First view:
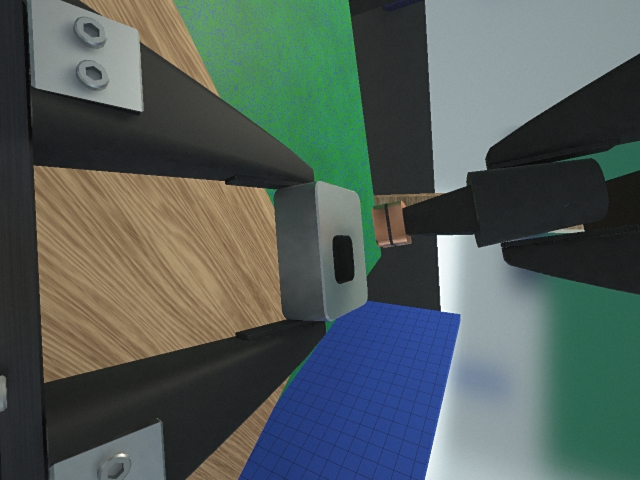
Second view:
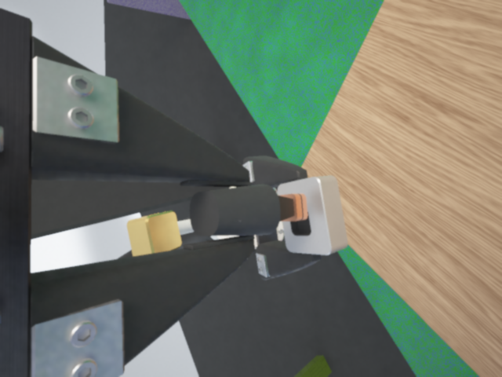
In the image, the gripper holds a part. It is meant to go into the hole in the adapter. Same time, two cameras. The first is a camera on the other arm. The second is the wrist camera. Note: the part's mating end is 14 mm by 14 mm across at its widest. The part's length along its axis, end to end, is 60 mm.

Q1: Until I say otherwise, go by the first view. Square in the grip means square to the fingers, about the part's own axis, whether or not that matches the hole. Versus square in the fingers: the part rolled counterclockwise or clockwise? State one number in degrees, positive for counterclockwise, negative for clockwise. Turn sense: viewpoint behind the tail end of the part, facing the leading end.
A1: 0
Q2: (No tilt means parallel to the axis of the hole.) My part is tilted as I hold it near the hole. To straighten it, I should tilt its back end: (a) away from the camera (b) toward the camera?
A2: b
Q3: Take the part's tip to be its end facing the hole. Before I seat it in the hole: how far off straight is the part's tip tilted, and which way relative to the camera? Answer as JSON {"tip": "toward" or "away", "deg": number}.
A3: {"tip": "toward", "deg": 8}
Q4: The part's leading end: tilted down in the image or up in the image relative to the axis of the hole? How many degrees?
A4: down, 4°
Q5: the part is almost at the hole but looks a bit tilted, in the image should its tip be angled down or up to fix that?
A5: its tip should be angled up.
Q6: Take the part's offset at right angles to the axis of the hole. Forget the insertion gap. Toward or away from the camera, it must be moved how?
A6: Toward the camera
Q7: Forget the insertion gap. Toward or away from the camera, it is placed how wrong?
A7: Too far away from the camera
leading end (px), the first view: (378, 227)
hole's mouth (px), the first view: (344, 258)
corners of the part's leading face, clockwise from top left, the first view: (370, 206), (379, 211), (384, 247), (376, 246)
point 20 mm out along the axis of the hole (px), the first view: (403, 255)
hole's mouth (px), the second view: (299, 222)
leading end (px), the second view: (296, 207)
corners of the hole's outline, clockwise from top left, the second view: (288, 210), (307, 208), (312, 236), (292, 235)
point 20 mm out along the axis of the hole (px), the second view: (274, 228)
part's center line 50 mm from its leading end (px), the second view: (224, 212)
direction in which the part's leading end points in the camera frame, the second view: [0.72, 0.01, 0.69]
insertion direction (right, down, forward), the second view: [0.80, -0.08, 0.60]
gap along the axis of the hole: 10 mm
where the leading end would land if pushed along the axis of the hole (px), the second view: (308, 205)
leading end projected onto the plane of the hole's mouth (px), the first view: (352, 230)
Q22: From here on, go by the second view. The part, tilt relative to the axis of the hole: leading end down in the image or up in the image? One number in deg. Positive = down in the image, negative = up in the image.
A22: 3
